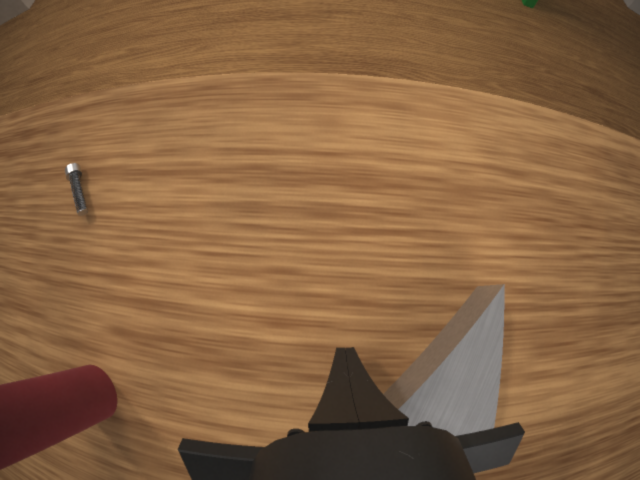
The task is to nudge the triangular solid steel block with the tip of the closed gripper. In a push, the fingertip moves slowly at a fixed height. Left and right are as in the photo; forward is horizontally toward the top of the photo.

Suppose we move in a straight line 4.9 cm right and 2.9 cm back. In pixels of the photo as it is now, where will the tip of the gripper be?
(441, 404)

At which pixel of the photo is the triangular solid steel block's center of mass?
(451, 386)

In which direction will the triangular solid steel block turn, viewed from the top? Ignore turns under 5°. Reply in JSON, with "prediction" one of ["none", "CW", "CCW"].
{"prediction": "CCW"}
